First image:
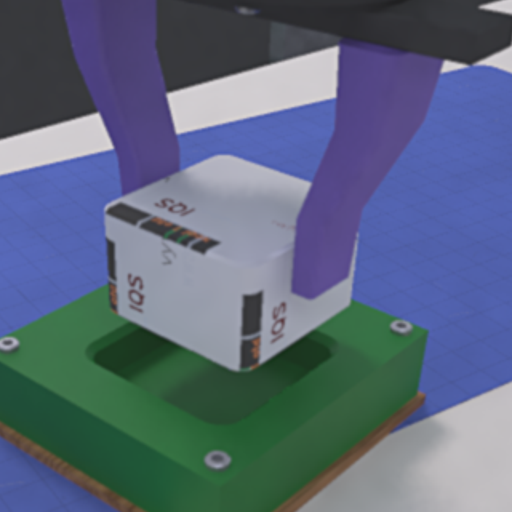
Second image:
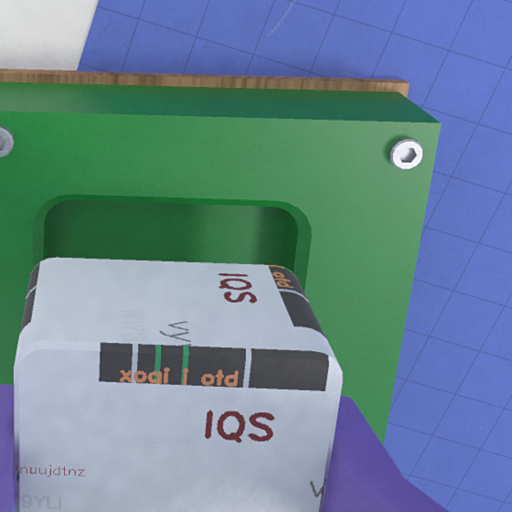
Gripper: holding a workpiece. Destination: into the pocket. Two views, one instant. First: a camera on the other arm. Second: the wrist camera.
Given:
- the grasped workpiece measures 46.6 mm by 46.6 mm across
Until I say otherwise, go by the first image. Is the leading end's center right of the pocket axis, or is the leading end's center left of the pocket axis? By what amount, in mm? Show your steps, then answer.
Leading end at (230, 305), pocket at (212, 348)
Gap along the axis ≈ 11.8 mm
Pushed straight in, it lands at (228, 344)
Its miss has a component of 16.1 px right
Scale that way ≈ 3.79 px/mm
Offset = 16.1 / 3.79 = 4.2 mm
Answer: right, 4.2 mm
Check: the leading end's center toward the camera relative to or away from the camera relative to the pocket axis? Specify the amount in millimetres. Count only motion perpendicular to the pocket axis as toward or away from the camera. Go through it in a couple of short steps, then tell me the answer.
The first image: leading end at (230, 305), pocket at (212, 348)
The second image: leading end at (157, 374), pocket at (165, 321)
Let g be the gap along the axis, d the offset away from the first image's camera, and s the offset to the right in the first image
s ≈ 4.3 mm
In the first image it looks 11.0 mm out along the axis: 0.84 g + 0.54 d - 0.01 s = 11.0
In the second image it looks -2.8 mm across the axis (right is positive): 0.48 d - 0.87 s = -2.8
Solving: g = 11.9 mm, d = 2.0 mm
Answer: away, 2.0 mm
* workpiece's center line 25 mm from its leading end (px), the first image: (233, 215)
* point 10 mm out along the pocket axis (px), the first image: (213, 315)
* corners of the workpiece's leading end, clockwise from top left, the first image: (106, 309), (220, 248), (352, 302), (242, 375)
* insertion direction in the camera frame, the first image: [-0.01, 0.78, 0.62]
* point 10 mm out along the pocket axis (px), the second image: (169, 349)
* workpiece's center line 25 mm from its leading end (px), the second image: (167, 469)
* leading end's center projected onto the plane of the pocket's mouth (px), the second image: (153, 339)
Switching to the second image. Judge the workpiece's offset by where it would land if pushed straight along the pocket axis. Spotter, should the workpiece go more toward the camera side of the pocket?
Yes
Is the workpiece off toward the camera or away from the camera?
away from the camera
